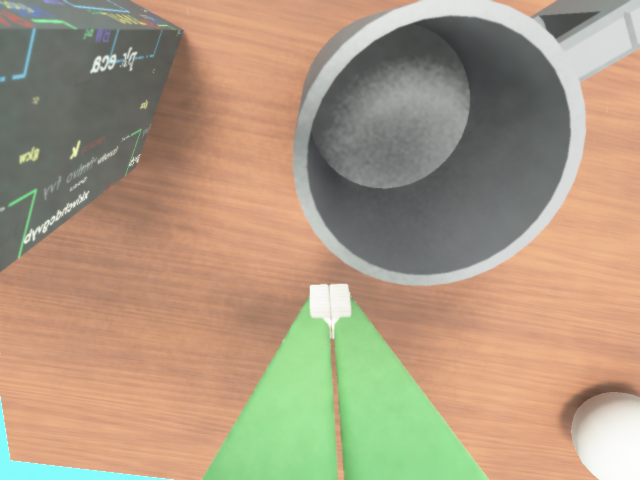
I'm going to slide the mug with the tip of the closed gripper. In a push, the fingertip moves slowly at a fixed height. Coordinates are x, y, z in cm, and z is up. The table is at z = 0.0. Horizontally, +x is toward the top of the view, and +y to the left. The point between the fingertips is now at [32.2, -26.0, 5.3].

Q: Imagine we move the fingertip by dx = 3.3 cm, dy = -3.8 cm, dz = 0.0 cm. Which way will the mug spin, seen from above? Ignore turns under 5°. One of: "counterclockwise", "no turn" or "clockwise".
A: counterclockwise
